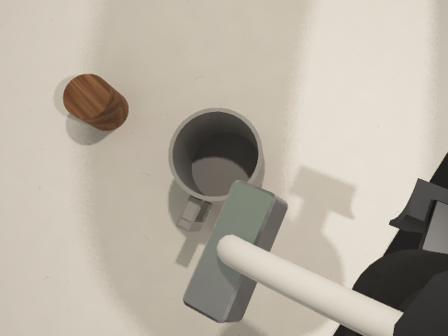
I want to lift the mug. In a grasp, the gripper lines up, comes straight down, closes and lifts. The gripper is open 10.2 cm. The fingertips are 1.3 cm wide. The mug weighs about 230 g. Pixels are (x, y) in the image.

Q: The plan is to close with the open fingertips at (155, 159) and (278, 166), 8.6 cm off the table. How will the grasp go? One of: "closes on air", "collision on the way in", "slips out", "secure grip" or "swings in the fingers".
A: secure grip
